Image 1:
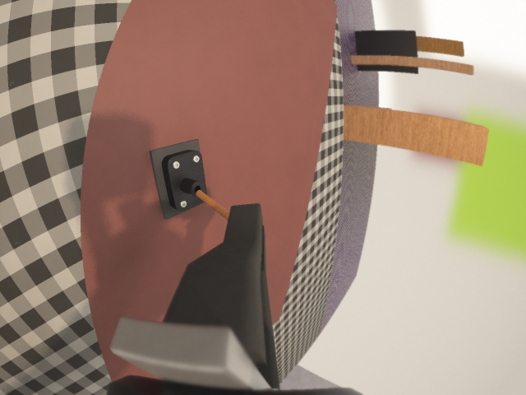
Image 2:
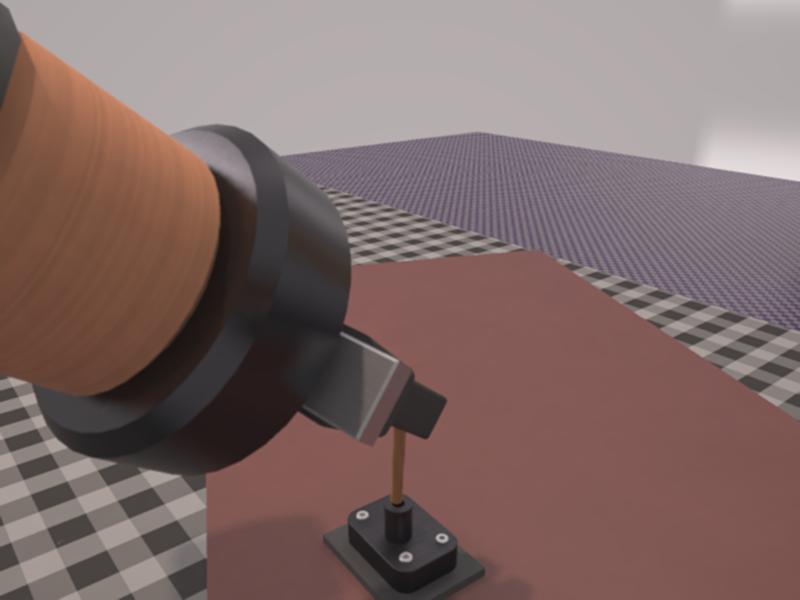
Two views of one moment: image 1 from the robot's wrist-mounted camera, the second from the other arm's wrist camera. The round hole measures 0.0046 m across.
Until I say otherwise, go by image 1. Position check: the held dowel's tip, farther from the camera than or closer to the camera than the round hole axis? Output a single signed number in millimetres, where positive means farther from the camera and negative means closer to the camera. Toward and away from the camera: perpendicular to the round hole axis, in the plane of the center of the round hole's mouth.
-0.7
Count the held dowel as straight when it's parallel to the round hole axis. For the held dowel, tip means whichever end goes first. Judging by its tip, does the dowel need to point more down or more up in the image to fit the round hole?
down
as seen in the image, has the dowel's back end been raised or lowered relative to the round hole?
it's been lowered.
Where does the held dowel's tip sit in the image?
(198, 193)
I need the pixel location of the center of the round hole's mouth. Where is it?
(197, 189)
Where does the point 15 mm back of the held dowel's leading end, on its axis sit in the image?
(212, 204)
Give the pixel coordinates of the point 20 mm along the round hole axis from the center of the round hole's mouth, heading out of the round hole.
(218, 196)
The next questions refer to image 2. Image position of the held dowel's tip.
(396, 499)
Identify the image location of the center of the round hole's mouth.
(398, 503)
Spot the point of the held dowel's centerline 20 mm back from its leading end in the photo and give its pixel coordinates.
(398, 457)
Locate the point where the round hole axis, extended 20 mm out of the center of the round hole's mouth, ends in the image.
(398, 453)
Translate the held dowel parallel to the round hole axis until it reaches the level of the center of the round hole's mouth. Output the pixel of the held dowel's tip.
(396, 507)
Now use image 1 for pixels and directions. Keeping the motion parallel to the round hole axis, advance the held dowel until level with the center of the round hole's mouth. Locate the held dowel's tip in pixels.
(195, 192)
